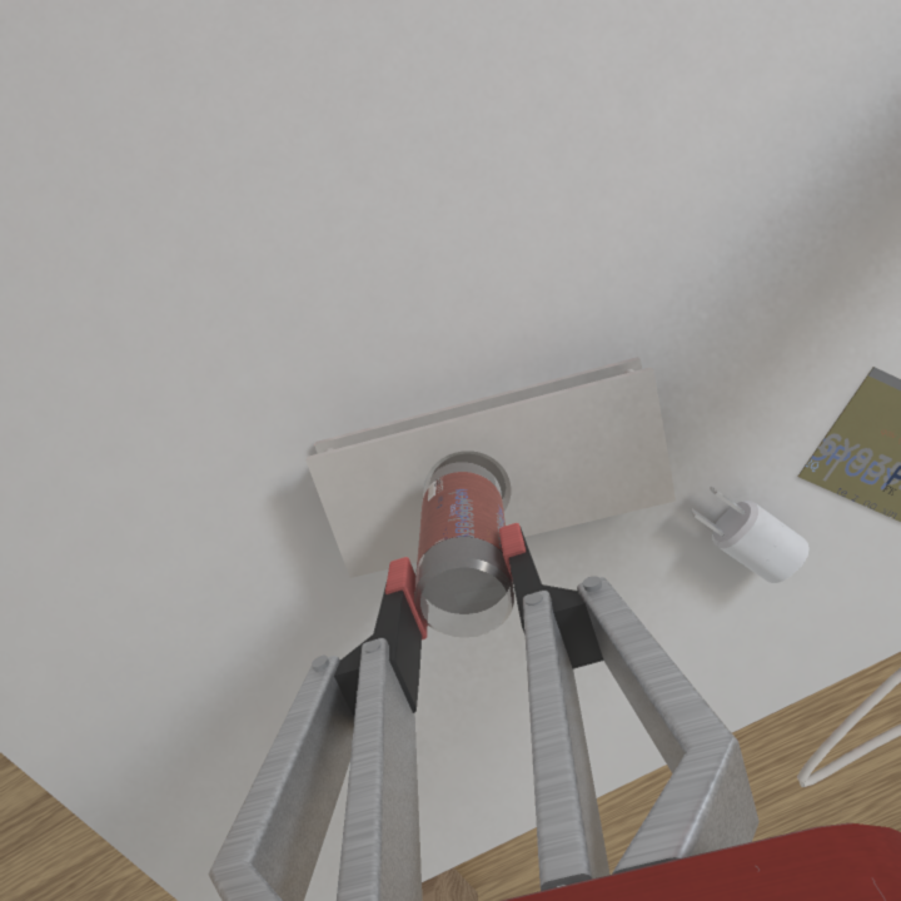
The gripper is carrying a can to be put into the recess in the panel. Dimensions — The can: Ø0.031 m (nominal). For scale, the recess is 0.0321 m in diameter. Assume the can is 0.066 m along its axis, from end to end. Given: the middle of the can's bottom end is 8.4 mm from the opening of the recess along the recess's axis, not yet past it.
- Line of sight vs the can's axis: 30 deg
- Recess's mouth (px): (467, 491)
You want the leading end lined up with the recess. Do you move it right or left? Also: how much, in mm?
2.2 mm right
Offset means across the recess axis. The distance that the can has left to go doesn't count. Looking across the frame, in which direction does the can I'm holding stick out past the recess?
To the left.
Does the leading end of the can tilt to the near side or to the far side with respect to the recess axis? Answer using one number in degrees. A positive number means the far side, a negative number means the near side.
-5
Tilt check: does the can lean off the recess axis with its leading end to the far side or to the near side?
Near side
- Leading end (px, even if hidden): (462, 494)
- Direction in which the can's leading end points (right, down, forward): [0.03, -0.43, 0.90]
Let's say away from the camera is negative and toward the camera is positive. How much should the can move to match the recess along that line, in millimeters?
-2.9 mm
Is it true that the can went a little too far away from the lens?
No
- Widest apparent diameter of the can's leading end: 67 px
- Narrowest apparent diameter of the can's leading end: 58 px
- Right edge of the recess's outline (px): (506, 489)
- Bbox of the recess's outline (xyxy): [428, 455, 506, 526]
